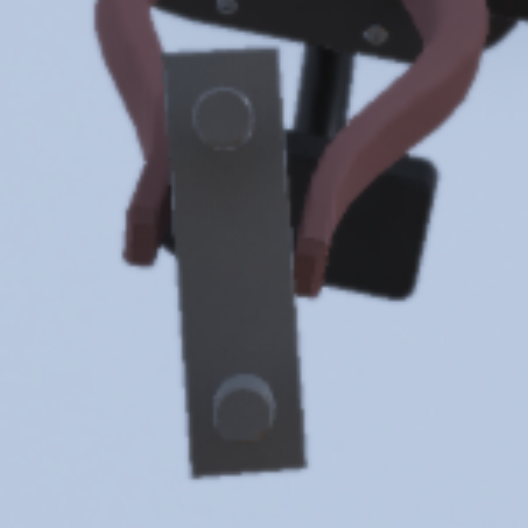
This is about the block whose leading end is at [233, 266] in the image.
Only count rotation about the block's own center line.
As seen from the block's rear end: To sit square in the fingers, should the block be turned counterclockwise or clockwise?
counterclockwise

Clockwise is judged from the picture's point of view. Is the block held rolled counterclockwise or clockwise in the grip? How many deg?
counterclockwise, 15°
